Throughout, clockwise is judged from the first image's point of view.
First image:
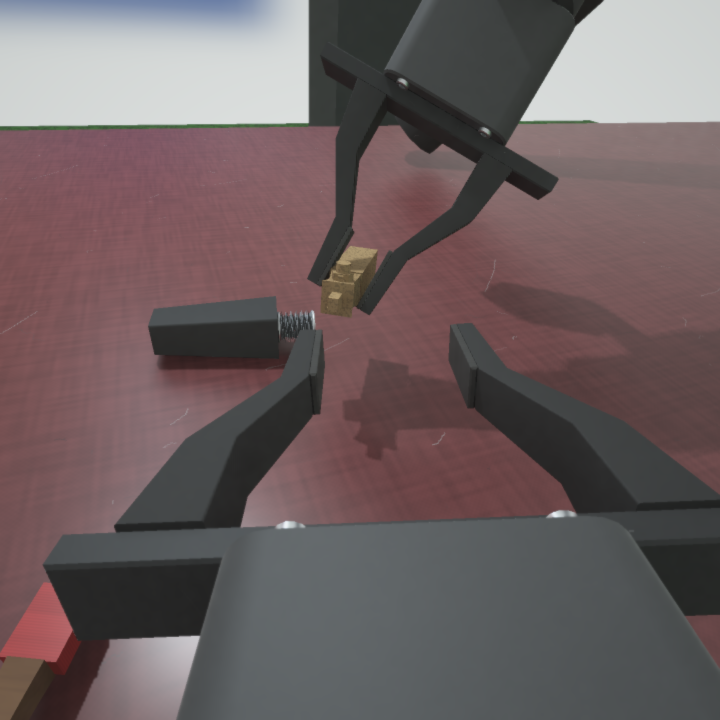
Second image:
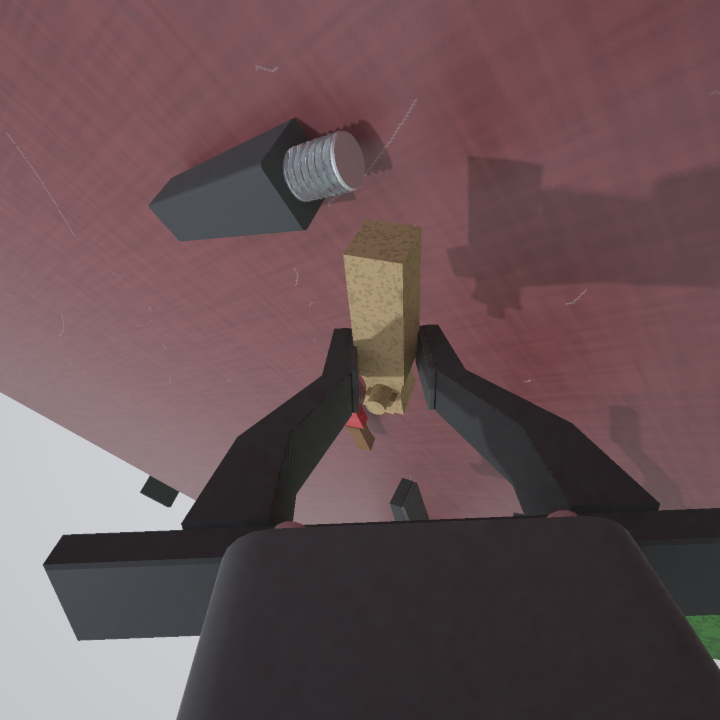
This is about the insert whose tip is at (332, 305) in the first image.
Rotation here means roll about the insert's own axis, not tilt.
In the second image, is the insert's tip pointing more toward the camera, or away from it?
Away

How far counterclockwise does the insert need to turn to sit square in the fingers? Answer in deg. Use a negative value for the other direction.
-22
